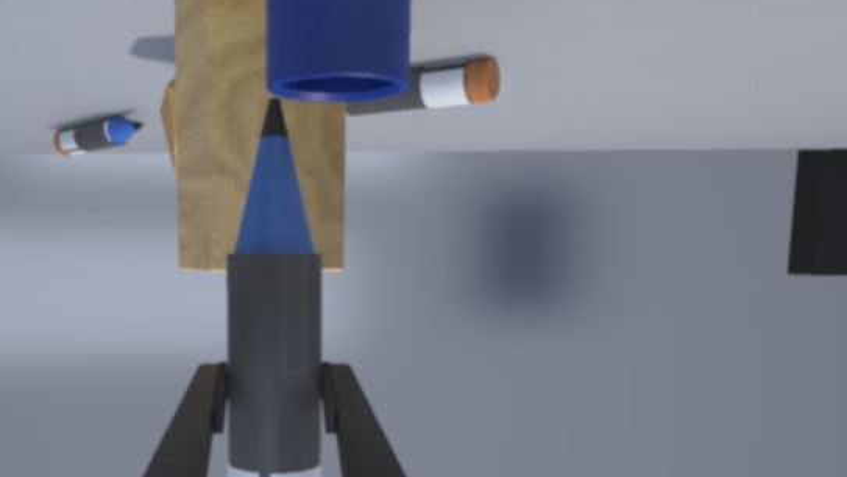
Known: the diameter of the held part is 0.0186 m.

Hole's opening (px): (337, 89)
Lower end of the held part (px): (274, 98)
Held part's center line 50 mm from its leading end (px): (274, 362)
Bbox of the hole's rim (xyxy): [280, 78, 395, 100]
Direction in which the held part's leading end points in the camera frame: [0.00, -0.99, -0.15]
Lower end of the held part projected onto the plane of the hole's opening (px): (274, 89)
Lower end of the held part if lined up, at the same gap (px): (337, 99)
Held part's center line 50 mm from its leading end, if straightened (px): (274, 362)
